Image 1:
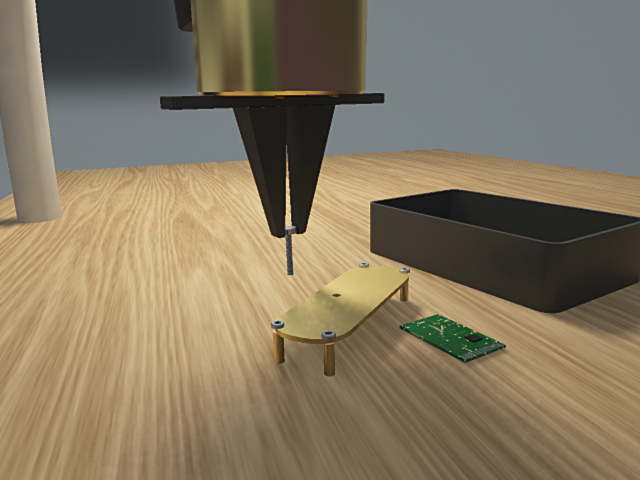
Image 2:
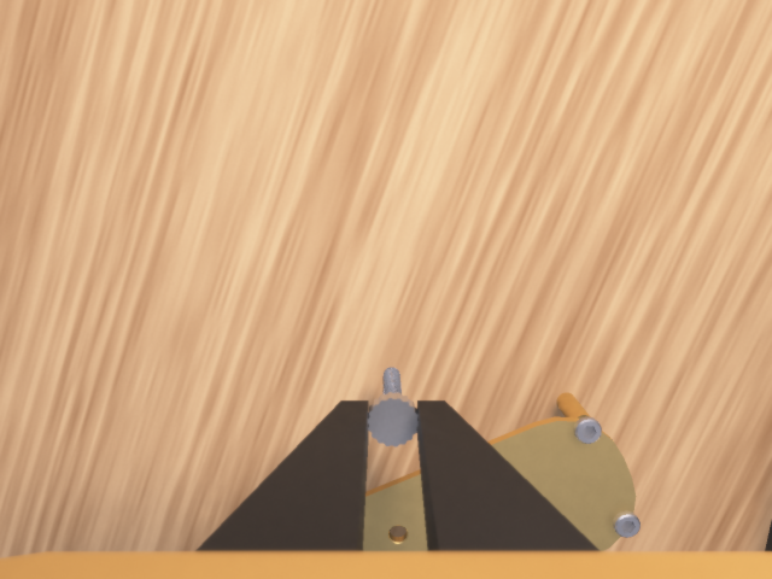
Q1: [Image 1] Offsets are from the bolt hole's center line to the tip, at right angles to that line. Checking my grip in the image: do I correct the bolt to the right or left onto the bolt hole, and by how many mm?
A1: Right, 25.6 mm

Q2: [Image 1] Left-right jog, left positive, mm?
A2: -25.6 mm

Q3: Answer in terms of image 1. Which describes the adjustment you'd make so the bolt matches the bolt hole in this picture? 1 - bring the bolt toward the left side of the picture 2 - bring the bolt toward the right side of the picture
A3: 2

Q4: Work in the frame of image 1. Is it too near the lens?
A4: No
